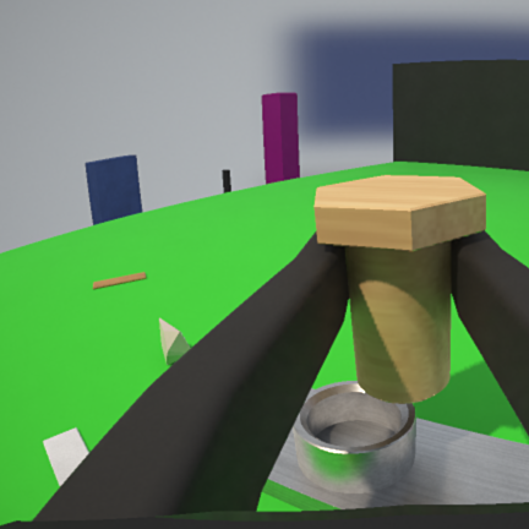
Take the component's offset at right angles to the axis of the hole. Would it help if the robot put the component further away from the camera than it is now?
No
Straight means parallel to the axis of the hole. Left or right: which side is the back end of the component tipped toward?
Left
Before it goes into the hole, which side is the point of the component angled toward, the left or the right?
It's angled toward the right.
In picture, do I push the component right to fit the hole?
No
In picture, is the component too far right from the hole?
Yes
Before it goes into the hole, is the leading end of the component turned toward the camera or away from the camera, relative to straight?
away
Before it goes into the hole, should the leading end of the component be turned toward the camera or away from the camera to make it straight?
toward
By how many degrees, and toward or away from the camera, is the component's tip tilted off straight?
2.1 degrees, away from the camera.
